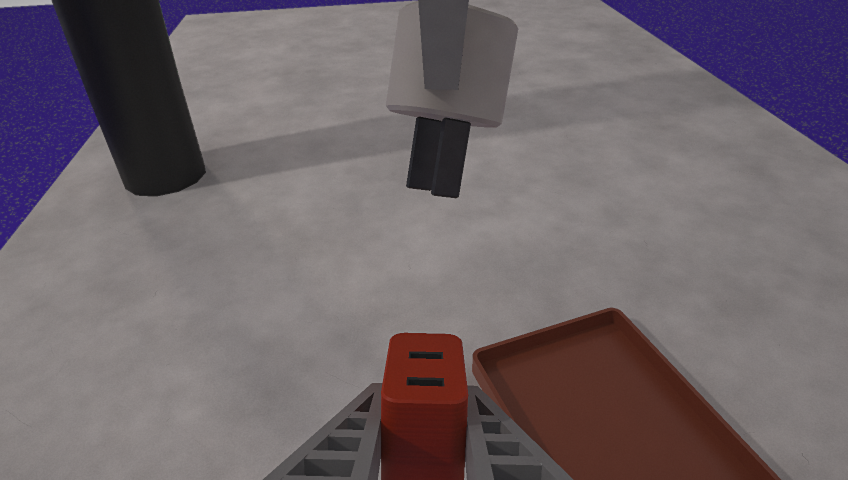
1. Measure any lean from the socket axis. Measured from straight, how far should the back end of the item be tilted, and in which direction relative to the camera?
7°, toward the camera

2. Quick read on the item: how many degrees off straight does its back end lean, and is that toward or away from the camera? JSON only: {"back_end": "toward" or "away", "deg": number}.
{"back_end": "away", "deg": 7}

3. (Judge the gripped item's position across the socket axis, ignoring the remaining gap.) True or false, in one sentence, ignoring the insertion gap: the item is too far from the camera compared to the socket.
True, it is too far from the camera.

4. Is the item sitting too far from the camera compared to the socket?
Yes

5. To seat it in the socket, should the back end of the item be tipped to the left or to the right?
left
